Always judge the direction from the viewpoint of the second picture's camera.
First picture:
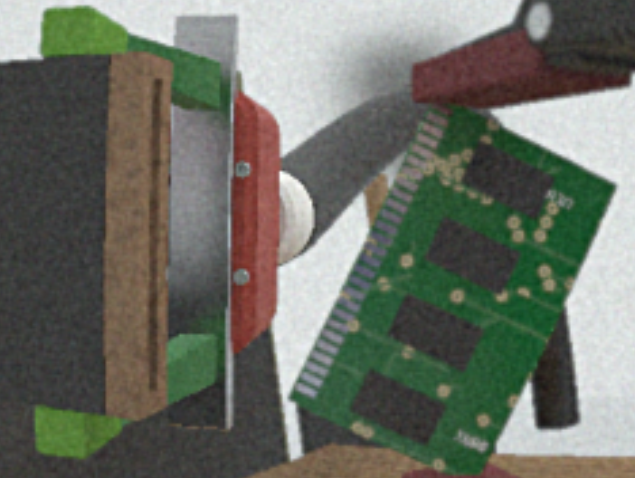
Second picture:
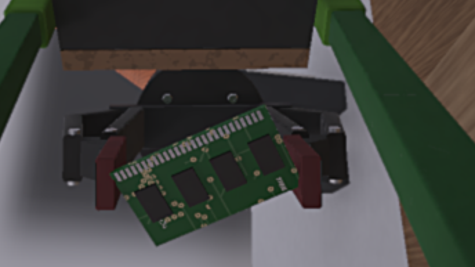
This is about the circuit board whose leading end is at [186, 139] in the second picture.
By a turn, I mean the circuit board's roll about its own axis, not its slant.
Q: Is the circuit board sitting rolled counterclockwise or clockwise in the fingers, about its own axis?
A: Counterclockwise
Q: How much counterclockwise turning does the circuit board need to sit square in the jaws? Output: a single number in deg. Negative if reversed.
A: -4
